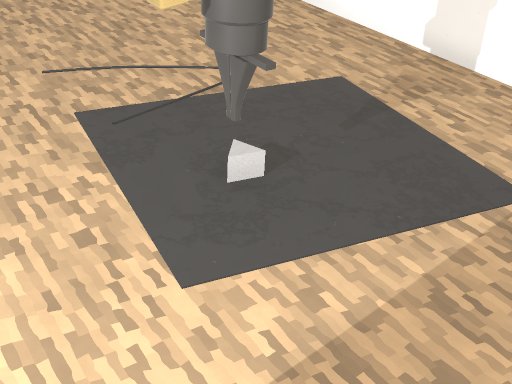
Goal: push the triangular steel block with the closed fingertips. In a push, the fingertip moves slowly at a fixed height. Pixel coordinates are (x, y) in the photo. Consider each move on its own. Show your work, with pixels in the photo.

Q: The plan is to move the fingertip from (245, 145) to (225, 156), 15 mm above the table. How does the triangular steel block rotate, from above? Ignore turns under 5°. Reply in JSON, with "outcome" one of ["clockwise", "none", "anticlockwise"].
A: Center of mass: (241, 161)
Looking along the push, its line passes 21 mm right of the center of mass.
Pushing on the right turns it counterclockwise.
Answer: {"outcome": "anticlockwise"}

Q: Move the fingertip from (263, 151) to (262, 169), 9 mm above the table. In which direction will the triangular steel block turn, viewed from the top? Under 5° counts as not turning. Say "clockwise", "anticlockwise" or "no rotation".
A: Center of mass: (241, 161)
Looking along the push, its line passes 22 mm left of the center of mass.
Pushing on the left turns it clockwise.
Answer: clockwise

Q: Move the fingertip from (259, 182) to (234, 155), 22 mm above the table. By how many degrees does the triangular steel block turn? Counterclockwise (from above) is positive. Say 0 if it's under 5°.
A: Center of mass: (241, 161)
Looking along the push, its line passes 8 mm left of the center of mass.
Pushing on the left turns it clockwise.
Answer: -49

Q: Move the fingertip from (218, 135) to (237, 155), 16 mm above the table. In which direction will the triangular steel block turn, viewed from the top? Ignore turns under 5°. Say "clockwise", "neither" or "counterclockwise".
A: Center of mass: (241, 161)
The line of the push goes through the center of mass.
That leaves almost no lever to turn it.
Answer: neither

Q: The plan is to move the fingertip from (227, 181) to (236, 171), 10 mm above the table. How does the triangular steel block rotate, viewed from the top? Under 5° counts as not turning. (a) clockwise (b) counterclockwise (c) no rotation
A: Center of mass: (241, 161)
The line of the push goes through the center of mass.
The fingertip meets that side 48° from head-on, so it slides along it, and the force ends up left of the center of mass.
That turns it clockwise.
Answer: a

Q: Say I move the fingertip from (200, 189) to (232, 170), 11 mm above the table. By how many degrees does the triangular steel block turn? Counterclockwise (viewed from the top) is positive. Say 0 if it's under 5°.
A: Center of mass: (241, 161)
The line of the push goes through the center of mass.
That leaves almost no lever to turn it.
Answer: 0
